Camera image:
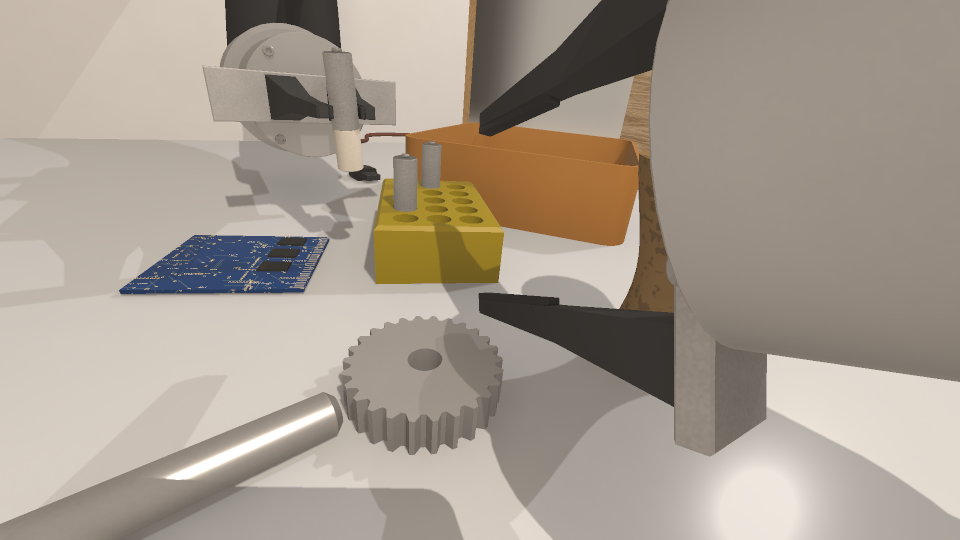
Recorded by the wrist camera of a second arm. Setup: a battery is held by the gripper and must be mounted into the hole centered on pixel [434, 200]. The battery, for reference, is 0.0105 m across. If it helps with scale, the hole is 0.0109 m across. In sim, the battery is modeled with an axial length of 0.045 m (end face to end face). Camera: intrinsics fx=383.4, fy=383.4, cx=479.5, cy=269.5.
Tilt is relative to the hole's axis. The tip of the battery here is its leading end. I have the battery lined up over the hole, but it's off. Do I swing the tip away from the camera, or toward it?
Toward the camera.
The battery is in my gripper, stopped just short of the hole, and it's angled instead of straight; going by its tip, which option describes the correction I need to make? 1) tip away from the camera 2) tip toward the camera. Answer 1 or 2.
2
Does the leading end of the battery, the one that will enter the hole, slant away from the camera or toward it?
away
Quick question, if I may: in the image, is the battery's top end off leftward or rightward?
It is off 2° leftward.
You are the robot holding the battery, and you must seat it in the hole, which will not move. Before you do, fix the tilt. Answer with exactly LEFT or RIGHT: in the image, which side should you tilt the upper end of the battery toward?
RIGHT
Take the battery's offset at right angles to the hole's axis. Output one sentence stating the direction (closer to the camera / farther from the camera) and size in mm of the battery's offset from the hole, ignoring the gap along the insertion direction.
The battery is 13.0 mm closer to the camera.
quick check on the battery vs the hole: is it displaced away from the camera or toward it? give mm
toward the camera, 13.0 mm
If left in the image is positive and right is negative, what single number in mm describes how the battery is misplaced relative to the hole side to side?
+37.7 mm
